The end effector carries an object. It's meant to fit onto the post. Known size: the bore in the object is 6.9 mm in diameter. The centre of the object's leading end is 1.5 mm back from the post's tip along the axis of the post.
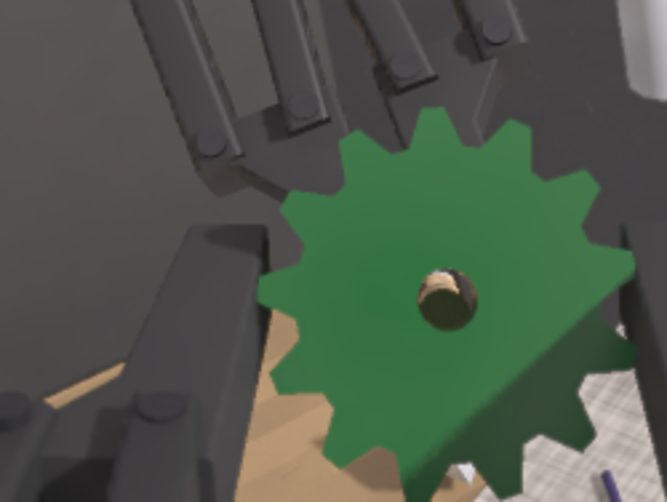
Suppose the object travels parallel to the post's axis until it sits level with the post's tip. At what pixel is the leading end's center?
[443, 297]
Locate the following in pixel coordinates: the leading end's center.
[444, 297]
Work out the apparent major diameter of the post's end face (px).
56
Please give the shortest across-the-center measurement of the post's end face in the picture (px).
53
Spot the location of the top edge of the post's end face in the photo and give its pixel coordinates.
[443, 288]
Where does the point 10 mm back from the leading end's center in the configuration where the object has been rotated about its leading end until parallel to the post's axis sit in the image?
[445, 299]
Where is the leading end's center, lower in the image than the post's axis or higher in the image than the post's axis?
Higher
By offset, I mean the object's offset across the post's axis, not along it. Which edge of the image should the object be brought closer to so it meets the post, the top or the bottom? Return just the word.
bottom
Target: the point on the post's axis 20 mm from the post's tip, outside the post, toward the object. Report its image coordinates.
[446, 322]
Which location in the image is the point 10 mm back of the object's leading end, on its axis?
[446, 299]
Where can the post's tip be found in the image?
[443, 316]
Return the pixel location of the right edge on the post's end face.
[470, 316]
